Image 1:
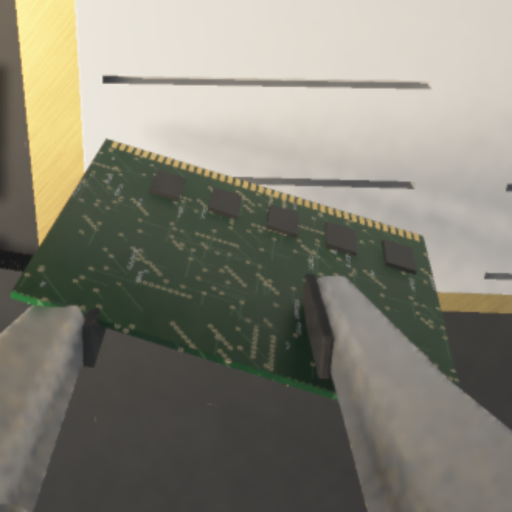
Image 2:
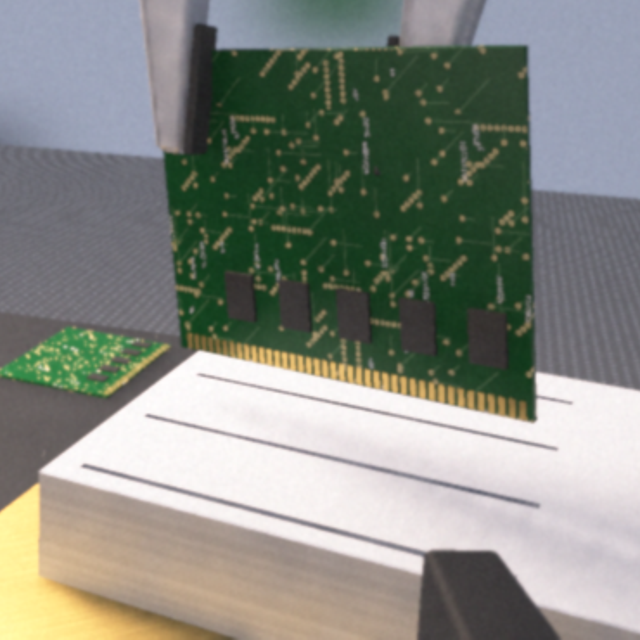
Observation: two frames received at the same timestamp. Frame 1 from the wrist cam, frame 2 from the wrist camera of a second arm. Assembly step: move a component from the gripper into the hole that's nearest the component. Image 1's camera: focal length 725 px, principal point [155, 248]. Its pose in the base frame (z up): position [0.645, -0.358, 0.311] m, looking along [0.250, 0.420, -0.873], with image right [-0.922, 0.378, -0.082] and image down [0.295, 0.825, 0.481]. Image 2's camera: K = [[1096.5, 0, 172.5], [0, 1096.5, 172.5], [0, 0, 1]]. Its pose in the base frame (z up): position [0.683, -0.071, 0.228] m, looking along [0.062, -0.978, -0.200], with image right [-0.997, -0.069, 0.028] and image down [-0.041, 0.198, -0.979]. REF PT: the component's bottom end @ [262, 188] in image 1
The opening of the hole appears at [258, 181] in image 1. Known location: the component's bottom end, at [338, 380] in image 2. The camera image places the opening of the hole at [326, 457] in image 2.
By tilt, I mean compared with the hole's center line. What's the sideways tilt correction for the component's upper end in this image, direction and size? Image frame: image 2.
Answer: Right, 7°

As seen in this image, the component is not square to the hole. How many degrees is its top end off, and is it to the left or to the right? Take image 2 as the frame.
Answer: 7 degrees, to the left

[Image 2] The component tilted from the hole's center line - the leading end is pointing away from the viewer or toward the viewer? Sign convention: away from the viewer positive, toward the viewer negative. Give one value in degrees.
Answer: 1

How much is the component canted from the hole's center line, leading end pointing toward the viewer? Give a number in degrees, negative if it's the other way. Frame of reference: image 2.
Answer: -1

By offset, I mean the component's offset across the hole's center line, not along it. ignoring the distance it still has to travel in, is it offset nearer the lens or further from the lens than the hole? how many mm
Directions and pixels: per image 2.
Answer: further from the lens, 4.2 mm

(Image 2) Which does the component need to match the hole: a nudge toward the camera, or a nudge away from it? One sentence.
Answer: It needs a nudge toward the camera.

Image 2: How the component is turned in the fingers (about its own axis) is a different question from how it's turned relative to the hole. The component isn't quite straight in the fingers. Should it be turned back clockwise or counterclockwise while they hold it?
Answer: It should be turned back counterclockwise, 14 degrees.

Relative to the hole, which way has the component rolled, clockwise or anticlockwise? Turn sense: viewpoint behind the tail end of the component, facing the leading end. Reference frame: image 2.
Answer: Clockwise

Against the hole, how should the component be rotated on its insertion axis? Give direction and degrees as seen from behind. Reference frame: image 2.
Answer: Anticlockwise 14°

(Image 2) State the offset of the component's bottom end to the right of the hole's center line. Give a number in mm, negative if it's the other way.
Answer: 1.4

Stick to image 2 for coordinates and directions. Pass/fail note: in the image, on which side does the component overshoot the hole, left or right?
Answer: Right
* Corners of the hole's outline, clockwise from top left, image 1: [111, 173], [410, 181], [409, 188], [111, 180]
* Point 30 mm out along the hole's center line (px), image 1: [263, 231]
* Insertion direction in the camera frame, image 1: [0.08, -0.48, 0.87]
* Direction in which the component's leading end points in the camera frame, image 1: [0.19, -0.52, 0.83]
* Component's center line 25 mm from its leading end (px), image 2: [331, 262]
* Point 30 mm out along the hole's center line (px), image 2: [335, 316]
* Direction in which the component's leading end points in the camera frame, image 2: [0.09, 0.98, 0.20]
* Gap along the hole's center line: 15.1 mm
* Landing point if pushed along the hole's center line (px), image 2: [334, 448]
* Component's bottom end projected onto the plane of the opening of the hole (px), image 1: [260, 165]

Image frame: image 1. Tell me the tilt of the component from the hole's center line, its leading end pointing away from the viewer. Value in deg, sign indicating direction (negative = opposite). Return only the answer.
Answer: -2

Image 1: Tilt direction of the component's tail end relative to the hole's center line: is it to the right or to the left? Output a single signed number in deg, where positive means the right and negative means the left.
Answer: -6

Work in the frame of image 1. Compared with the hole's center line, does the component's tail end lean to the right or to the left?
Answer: Left
